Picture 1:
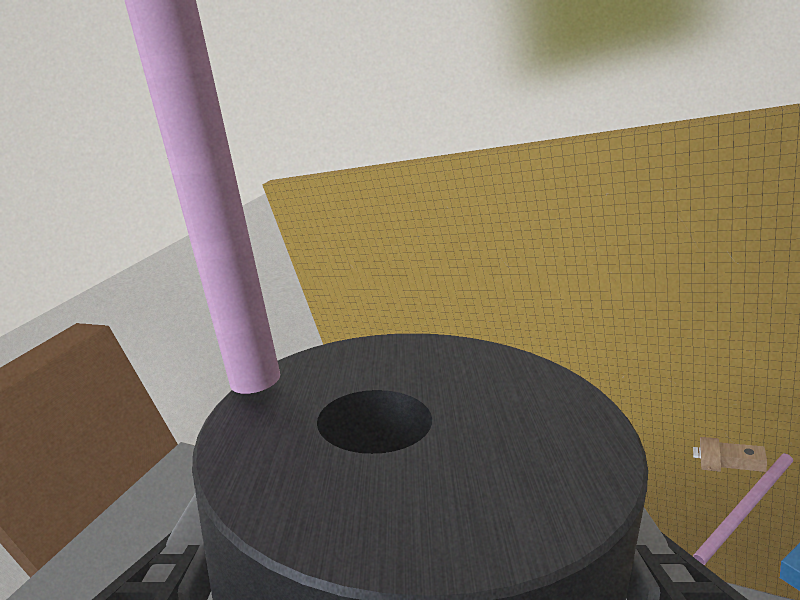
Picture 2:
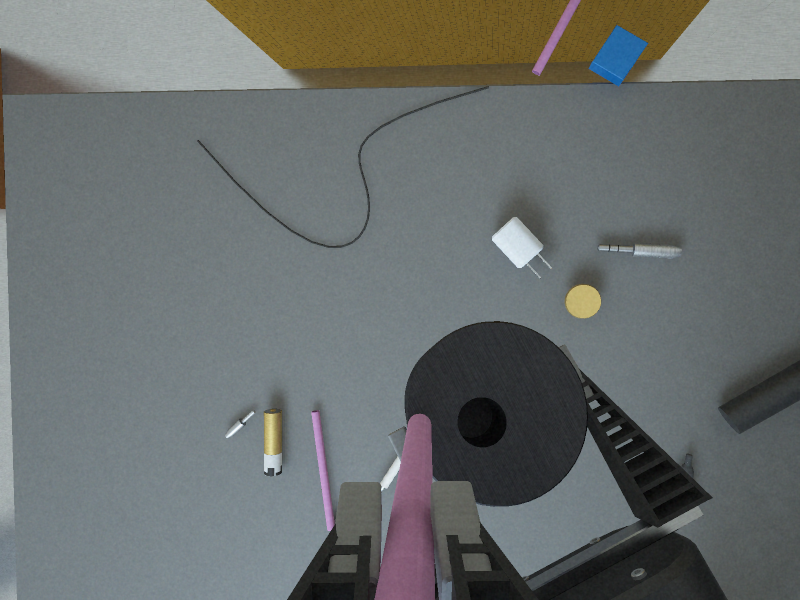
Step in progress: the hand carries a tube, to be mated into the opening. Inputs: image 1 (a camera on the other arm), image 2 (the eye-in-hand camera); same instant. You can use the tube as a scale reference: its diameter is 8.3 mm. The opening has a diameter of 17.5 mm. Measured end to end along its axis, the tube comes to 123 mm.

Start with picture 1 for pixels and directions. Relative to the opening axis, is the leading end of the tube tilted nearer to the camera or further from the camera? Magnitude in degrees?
further, 3°

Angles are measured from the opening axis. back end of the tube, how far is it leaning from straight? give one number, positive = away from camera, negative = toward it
-3°

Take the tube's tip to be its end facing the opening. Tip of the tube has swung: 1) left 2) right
2

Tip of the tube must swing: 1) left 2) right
1

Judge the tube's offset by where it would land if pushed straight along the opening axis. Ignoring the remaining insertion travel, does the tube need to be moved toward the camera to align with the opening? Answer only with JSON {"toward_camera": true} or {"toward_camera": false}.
{"toward_camera": true}

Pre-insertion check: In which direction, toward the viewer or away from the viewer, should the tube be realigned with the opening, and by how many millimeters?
Toward the viewer, 12.8 mm
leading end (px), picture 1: [255, 379]
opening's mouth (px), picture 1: [374, 418]
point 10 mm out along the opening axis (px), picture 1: [373, 359]
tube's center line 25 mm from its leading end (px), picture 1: [219, 236]
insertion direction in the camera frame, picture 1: [0.00, 0.94, 0.34]
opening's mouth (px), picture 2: [482, 422]
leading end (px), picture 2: [419, 425]
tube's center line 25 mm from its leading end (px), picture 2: [418, 442]
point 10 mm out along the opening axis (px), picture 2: [486, 424]
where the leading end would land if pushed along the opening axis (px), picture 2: [419, 425]
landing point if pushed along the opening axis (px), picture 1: [256, 388]

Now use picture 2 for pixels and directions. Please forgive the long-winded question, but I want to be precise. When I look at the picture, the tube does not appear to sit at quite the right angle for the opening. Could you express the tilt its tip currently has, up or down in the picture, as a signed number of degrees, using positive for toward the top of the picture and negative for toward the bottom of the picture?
+7°
